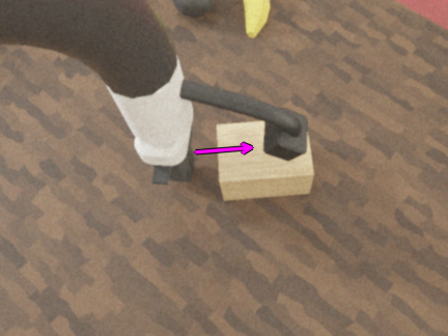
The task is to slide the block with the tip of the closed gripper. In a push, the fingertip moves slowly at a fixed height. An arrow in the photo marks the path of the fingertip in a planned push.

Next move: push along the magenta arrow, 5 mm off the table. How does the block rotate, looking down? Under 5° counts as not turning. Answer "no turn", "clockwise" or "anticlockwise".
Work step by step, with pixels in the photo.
The push goes from [196, 152] to [251, 147].
In the photo, it goes mostly right.
The center of mass is at [264, 160]. Projected to the push's height, it's at [264, 167].
The push's line passes above the center of mass.
Pushing right, above the center of mass, turns it clockwise.
Answer: clockwise
